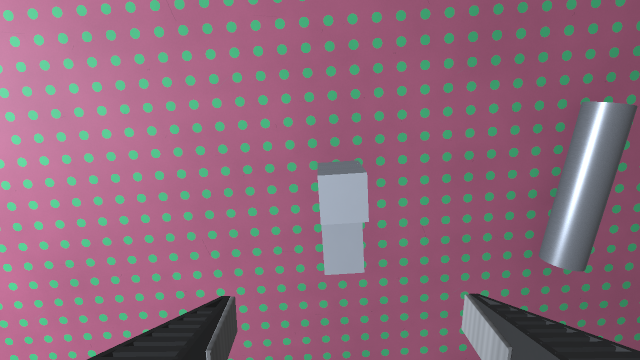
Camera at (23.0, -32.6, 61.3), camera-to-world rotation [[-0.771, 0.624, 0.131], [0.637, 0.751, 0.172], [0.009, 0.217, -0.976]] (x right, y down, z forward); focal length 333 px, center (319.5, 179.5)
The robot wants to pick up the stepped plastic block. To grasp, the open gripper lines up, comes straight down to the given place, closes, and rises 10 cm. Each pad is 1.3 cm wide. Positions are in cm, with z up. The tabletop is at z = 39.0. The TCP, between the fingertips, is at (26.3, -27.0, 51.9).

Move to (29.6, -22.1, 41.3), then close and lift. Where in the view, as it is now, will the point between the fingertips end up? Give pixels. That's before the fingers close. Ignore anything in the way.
(342, 295)

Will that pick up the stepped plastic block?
No.

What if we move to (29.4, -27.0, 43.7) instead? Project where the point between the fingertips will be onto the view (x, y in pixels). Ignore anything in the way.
(294, 256)

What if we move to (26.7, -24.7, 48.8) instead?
(370, 312)

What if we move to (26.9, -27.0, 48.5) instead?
(331, 271)

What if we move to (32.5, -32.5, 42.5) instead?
(193, 212)

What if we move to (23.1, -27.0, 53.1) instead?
(448, 273)

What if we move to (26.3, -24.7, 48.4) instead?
(375, 299)

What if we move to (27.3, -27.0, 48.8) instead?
(324, 280)
